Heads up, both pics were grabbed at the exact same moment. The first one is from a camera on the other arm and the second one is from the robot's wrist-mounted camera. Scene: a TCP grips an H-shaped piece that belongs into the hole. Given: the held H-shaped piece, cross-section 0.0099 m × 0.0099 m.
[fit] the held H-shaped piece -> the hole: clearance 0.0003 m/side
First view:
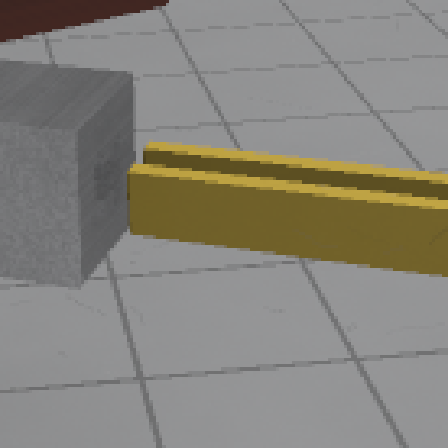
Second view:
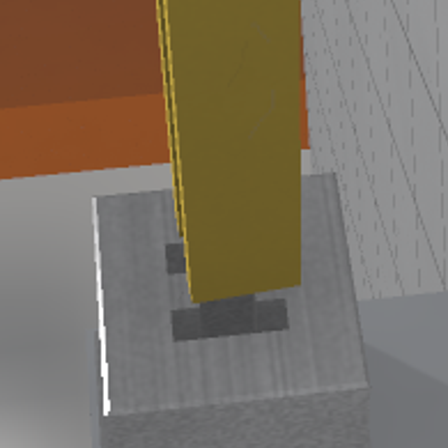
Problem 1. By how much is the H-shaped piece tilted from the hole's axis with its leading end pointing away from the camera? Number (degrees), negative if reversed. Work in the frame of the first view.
0
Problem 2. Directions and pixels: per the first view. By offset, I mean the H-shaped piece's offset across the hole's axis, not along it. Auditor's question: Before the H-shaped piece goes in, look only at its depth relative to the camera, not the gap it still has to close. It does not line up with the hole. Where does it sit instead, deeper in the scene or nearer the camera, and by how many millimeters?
Deeper in the scene, 1.4 mm
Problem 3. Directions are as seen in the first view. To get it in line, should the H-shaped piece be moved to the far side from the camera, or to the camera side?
To the camera side, 1.4 mm.
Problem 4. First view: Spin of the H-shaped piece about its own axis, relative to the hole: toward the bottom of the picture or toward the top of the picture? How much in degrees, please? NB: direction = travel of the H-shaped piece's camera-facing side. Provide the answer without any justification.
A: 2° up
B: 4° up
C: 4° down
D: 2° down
C
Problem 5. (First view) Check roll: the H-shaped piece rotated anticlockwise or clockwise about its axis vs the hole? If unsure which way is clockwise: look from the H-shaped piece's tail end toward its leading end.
anticlockwise
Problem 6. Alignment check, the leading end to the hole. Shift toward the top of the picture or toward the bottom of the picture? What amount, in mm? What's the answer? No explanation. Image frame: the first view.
up, 0.7 mm
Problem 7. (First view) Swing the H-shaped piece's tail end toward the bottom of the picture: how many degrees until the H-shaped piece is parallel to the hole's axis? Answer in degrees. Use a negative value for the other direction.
0
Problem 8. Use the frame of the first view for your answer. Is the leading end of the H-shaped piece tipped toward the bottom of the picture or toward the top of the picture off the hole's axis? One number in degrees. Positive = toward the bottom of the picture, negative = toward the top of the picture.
0
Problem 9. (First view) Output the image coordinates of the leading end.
[138, 186]
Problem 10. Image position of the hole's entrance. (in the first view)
[108, 178]
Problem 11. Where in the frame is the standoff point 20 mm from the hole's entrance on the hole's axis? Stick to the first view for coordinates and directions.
[246, 194]
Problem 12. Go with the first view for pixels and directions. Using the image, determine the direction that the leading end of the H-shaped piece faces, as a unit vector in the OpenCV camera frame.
[-0.93, -0.11, 0.34]
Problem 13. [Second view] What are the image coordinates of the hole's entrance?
[226, 286]
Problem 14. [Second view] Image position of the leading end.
[237, 251]
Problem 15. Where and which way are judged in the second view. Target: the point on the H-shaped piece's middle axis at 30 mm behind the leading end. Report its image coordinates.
[227, 43]
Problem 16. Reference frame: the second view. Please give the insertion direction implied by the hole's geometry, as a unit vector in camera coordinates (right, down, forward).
[0.00, 0.66, 0.75]
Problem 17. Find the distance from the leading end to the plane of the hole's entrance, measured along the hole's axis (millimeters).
4.0 mm
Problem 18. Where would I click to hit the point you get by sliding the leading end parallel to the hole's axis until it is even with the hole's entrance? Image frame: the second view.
[238, 275]
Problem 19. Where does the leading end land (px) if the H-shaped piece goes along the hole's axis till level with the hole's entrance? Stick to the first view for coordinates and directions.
[111, 183]
